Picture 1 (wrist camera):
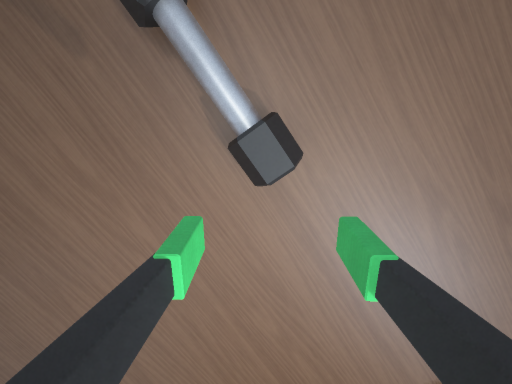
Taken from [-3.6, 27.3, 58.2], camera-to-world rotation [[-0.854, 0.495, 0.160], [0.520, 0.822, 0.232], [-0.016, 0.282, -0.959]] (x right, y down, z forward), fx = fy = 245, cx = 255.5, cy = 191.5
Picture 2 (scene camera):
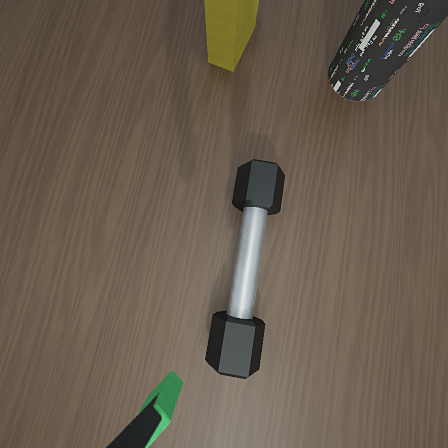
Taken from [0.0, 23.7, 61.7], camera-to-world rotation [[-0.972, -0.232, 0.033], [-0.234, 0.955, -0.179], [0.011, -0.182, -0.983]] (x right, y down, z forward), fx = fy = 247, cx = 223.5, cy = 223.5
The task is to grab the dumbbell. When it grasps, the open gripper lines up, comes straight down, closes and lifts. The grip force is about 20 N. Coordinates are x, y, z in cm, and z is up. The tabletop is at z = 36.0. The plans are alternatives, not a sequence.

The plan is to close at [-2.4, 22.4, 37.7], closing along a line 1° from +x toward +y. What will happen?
It's held firmly, and lifts cleanly.

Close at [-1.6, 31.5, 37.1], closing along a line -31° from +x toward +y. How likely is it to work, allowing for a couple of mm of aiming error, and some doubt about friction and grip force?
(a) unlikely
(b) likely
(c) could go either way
a

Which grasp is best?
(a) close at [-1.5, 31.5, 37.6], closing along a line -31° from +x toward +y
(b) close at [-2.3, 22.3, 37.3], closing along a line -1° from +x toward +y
(b)
